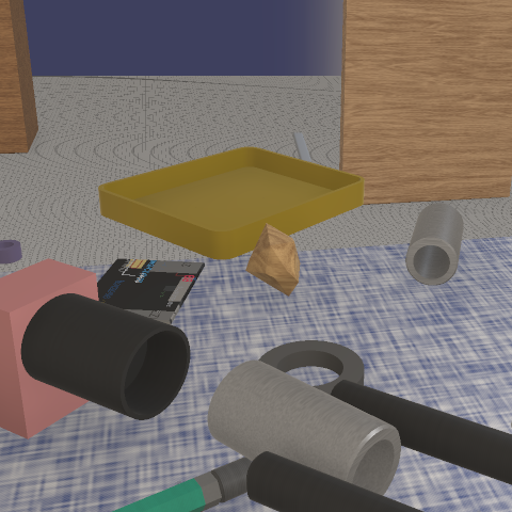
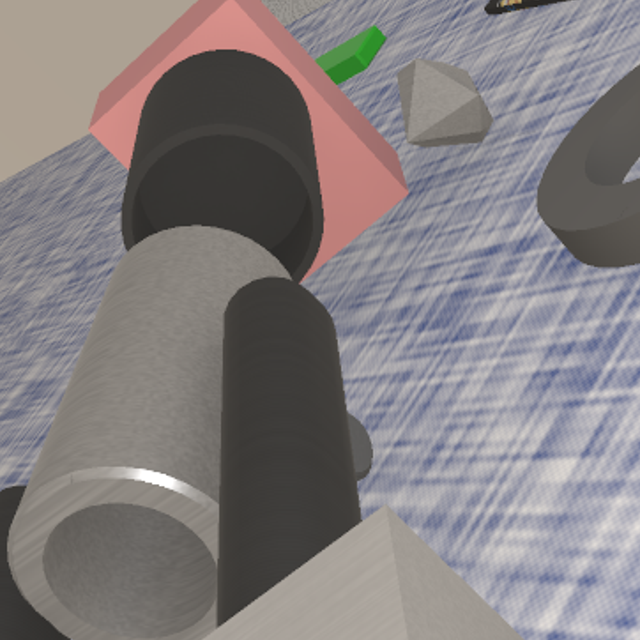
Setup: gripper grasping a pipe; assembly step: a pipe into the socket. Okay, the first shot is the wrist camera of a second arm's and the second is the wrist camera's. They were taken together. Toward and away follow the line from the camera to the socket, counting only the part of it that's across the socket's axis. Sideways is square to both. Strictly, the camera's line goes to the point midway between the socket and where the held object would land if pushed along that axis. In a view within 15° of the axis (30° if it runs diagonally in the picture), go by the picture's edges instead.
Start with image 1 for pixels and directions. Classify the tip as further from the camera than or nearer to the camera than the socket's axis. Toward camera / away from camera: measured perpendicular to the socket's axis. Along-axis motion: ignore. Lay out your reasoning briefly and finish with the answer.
Image 1: tip at [241, 401], socket at [157, 372]
Image 2: tip at [203, 314], socket at [222, 222]
Let g be the gap along the axis, d the offset away from image 1's camera, and s the offset downward in image 1
s ≈ -0.6 mm
In image 1 it looks 27.4 mm out along the axis: 0.8 g + 0.6 d = 27.4
In image 2 it looks -2.1 mm across the axis (right is positive): 1.0 d + 0.07 s = -2.1
Solving: g = 35.8 mm, d = -2.1 mm
So: nearer
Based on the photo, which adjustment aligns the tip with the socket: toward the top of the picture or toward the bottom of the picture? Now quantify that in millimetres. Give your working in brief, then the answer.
Tip at [241, 401], socket at [157, 372]
Gap along the axis ≈ 36.0 mm
Pushed straight in, it lands at [154, 369]
Its miss has a component of 1.9 px toward the top of the picture
Scale that way ≈ 3.11 px/mm
Offset = 1.9 / 3.11 = 0.6 mm
So: 0.6 mm down
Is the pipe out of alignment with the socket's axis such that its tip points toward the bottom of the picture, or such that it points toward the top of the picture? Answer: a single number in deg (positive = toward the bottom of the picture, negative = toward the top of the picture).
-6
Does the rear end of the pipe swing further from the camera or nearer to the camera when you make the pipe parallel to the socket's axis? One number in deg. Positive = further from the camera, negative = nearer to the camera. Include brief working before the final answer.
If it were straight, the pipe would be seen about 59° from end-on
It's seen about 52° from end-on
Its rear end leans 59 - 52 = 7° nearer to the camera, so its tip points further from the camera
So: 7
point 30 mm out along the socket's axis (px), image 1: [229, 398]
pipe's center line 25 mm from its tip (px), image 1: [299, 432]
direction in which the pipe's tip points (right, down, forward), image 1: [-0.82, -0.26, 0.52]
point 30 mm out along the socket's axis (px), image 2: [219, 300]
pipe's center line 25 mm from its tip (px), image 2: [174, 419]
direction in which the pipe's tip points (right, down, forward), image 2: [0.13, -0.57, 0.81]
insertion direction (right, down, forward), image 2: [0.01, -0.48, 0.88]
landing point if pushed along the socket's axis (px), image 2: [209, 219]
